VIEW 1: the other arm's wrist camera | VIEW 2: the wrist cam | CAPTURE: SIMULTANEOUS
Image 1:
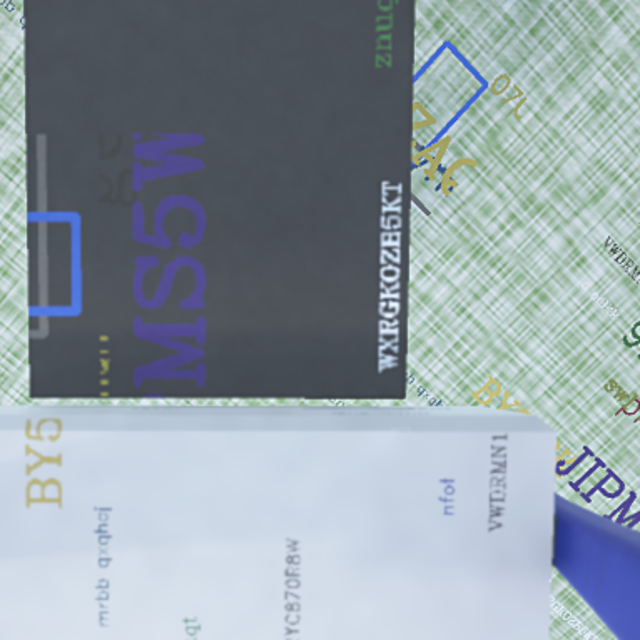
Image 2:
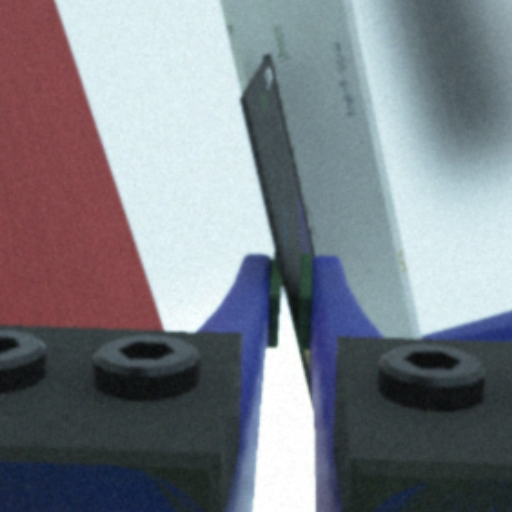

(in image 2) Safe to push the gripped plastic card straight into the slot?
Yes. It's lined up and straight, so push it straight in.

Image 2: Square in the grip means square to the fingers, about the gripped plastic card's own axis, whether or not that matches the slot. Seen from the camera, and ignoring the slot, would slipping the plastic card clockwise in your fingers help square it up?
Yes

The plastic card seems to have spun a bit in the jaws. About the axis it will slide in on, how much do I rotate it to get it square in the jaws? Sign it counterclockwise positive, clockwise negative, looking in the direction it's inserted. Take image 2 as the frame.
-14°
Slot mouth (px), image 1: (218, 407)
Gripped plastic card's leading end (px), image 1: (216, 398)
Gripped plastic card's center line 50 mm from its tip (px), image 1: (218, 38)
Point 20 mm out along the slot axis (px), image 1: (218, 266)
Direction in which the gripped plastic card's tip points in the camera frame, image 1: [0.00, 1.00, 0.09]
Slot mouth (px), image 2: (295, 182)
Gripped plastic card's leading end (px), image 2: (294, 184)
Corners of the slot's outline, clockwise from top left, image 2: (262, 58), (271, 56), (325, 301), (318, 302)
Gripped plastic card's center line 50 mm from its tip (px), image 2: (293, 241)
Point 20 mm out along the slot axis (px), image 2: (294, 201)
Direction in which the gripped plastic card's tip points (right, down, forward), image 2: [0.03, -0.18, 0.98]
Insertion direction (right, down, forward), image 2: [0.03, -0.18, 0.98]
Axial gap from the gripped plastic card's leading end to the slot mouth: 1.3 mm
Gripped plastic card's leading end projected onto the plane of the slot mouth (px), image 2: (294, 183)
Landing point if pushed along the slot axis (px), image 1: (216, 407)
